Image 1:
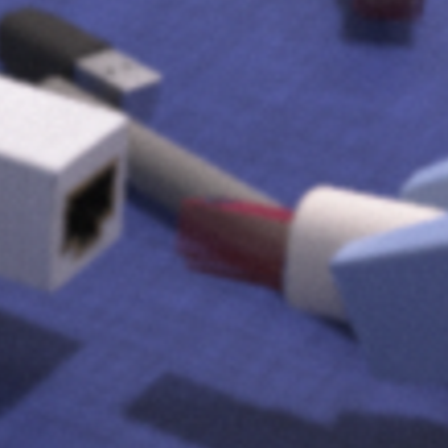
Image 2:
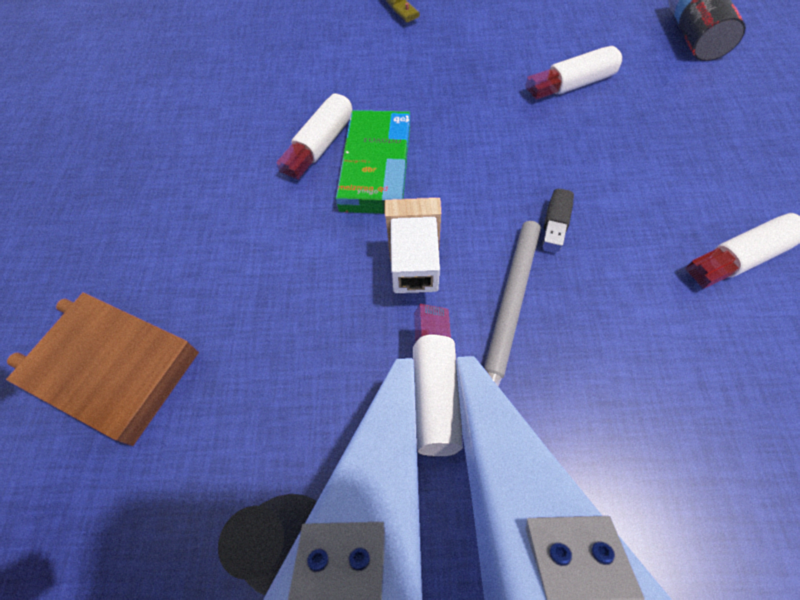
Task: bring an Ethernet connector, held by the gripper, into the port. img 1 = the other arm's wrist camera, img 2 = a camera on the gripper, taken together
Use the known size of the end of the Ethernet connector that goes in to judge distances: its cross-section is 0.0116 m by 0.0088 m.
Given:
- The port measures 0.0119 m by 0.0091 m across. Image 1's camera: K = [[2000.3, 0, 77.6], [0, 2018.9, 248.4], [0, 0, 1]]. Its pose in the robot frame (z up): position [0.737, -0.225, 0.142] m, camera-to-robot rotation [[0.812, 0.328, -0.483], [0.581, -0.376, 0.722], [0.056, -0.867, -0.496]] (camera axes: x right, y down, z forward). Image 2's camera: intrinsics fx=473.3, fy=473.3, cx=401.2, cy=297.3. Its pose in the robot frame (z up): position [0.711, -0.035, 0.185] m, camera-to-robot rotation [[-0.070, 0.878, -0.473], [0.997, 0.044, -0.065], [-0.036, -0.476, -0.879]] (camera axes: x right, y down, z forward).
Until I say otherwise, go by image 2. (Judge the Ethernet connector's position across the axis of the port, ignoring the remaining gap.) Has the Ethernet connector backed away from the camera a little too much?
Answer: Yes
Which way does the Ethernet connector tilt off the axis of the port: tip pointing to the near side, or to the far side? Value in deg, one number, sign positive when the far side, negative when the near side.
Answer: 6
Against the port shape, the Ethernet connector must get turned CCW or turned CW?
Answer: CCW
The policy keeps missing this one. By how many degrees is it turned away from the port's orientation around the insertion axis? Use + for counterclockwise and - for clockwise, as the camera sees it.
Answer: -21°
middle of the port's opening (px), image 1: (90, 205)
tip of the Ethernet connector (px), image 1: (197, 223)
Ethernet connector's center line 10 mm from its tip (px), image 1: (270, 239)
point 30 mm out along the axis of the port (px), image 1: (308, 277)
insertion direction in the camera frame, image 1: [-0.86, -0.29, 0.41]
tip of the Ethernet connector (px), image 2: (431, 310)
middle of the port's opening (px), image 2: (415, 281)
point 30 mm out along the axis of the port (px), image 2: (418, 352)
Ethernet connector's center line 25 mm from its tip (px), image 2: (434, 369)
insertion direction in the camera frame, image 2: [-0.02, -0.88, 0.48]
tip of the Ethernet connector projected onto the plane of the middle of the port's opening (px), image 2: (429, 282)
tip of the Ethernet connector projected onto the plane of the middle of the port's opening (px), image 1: (111, 195)
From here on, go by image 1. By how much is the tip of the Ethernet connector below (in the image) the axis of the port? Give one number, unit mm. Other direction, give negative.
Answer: -1.9
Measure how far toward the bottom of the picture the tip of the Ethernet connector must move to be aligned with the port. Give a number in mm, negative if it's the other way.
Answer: 1.9
